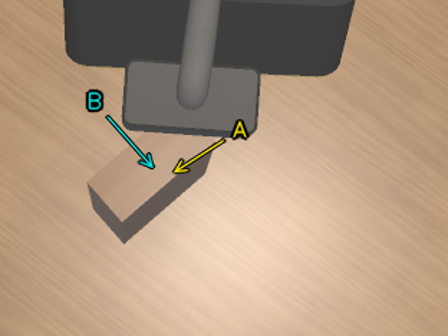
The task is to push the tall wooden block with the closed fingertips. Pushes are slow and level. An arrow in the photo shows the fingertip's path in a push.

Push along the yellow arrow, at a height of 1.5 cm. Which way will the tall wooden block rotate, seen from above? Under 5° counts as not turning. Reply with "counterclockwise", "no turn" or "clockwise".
no turn
